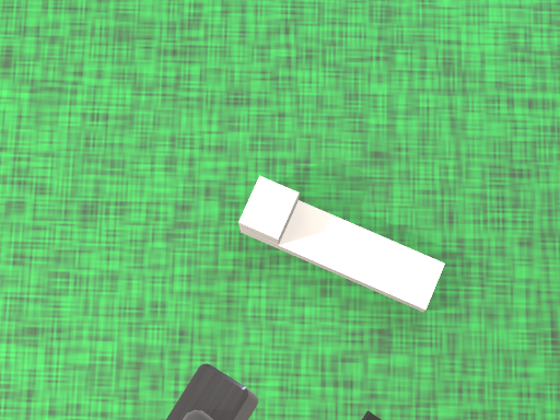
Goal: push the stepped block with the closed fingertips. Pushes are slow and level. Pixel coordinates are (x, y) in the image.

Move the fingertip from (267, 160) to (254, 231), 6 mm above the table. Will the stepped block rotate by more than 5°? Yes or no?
Yes
